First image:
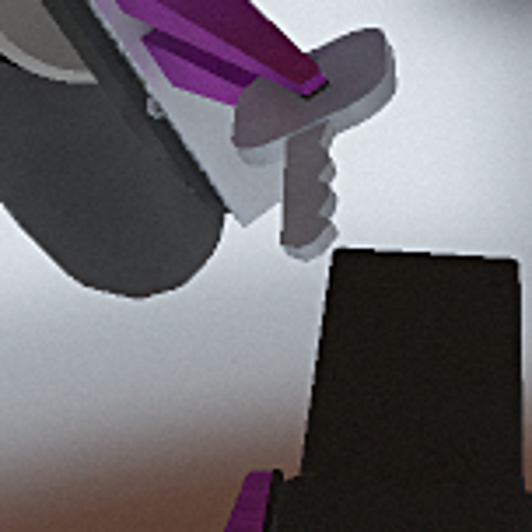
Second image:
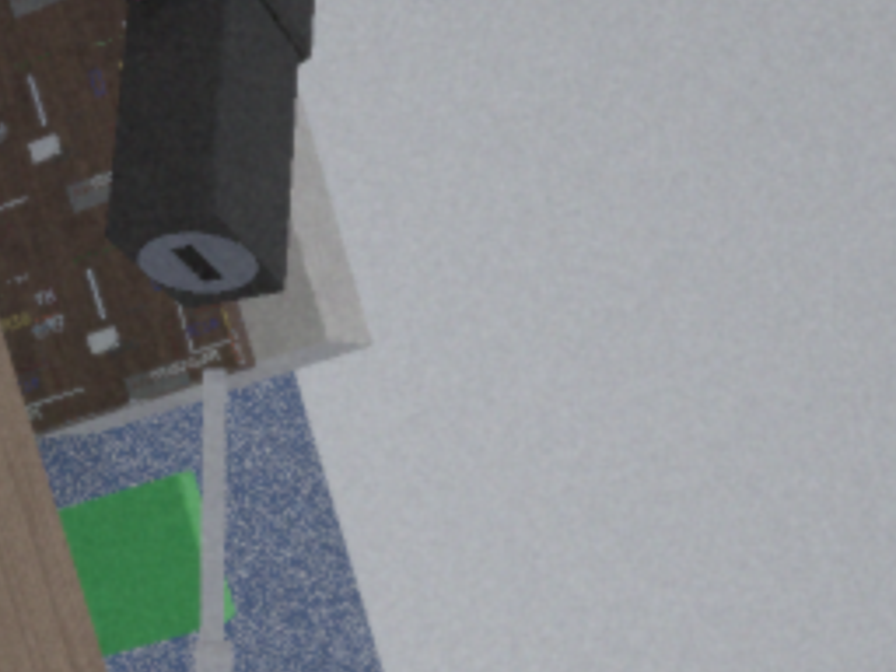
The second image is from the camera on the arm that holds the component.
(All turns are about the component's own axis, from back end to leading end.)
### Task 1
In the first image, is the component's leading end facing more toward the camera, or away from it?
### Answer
toward
